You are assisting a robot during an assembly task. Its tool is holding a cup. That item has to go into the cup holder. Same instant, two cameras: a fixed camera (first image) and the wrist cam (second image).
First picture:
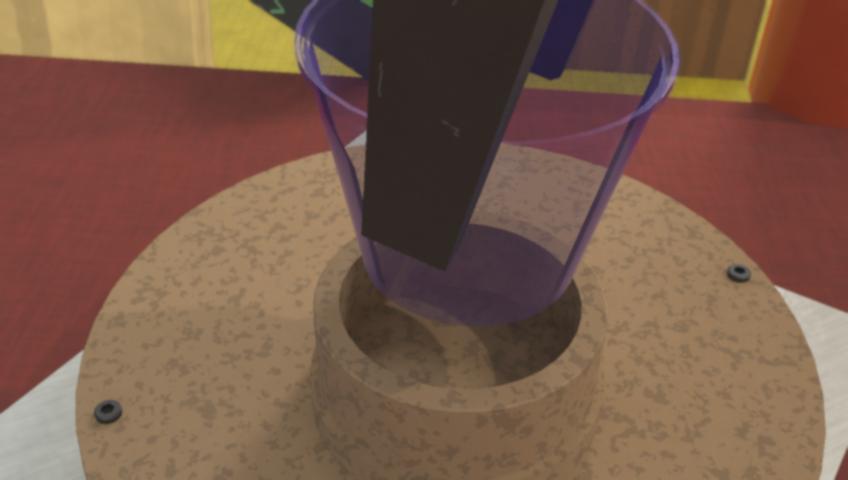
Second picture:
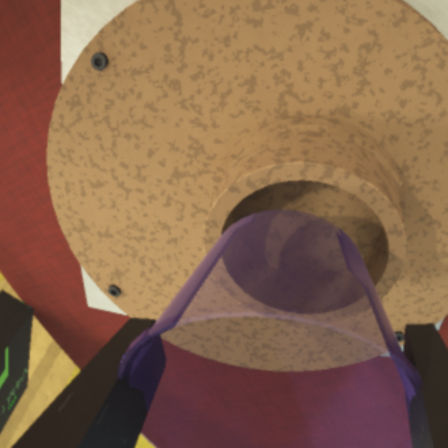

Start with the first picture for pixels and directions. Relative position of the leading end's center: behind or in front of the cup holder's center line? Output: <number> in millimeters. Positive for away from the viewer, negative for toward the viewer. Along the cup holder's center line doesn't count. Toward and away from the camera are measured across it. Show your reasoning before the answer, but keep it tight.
The first picture: leading end at (468, 250), cup holder at (460, 298)
The second picture: leading end at (286, 275), cup holder at (303, 254)
Let g be the gap along the axis, d the offset away from the first picture's camera, and s the offset to the right in the first picture
s ≈ 1.4 mm
In the first picture it looks 10.4 mm out along the axis: 0.73 g + 0.68 d = 10.4
In the second picture it looks -4.5 mm across the axis (right is positive): -0.91 d - 0.42 s = -4.5
Solving: g = 10.2 mm, d = 4.3 mm
=> 4.3

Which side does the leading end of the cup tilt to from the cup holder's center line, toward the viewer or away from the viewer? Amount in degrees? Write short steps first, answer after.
Leading end at (468, 250)
10 mm back along its center line: (471, 215)
If it were straight, that would be at (470, 214)
The difference has a component of 0.4 px toward the viewer
At about 2.9 px/mm, that's 0.4 / 2.9 = 0.1 mm
Its back end leans asin(0.1 / 10) = 1° that way, so its leading end points away from the viewer
=> Away, 1°

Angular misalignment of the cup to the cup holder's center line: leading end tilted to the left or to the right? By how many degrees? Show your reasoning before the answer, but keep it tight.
Leading end at (468, 250)
10 mm back along its center line: (471, 215)
If it were straight, that would be at (470, 214)
The difference has a component of 0.9 px to the right
At about 4.71 px/mm, that's 0.9 / 4.71 = 0.2 mm
Its back end leans asin(0.2 / 10) = 1° that way, so its leading end points to the left
=> Left, 1°

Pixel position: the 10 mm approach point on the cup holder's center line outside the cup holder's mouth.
(461, 264)

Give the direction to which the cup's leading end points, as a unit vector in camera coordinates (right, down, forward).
[-0.03, 0.76, 0.64]

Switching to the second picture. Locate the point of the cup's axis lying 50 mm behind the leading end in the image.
(271, 414)

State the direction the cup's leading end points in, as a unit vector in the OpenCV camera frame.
[-0.01, -0.52, 0.86]

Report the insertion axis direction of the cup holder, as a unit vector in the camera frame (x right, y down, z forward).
[0.00, -0.54, 0.84]

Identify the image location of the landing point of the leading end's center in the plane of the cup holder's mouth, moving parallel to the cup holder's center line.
(289, 254)

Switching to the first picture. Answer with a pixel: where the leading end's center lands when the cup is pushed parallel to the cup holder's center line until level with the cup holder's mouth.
(466, 285)

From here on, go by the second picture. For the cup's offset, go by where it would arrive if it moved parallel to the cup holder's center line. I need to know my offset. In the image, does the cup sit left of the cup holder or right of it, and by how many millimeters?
Left of it, 4.5 mm

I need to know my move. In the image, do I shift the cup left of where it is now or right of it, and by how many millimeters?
Right of it, 4.5 mm

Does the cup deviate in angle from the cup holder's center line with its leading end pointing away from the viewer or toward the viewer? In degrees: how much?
Away, 1°

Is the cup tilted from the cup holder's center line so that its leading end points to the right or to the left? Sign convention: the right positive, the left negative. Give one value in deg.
0

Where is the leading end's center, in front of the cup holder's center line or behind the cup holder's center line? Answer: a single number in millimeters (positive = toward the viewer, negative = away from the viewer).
-0.7
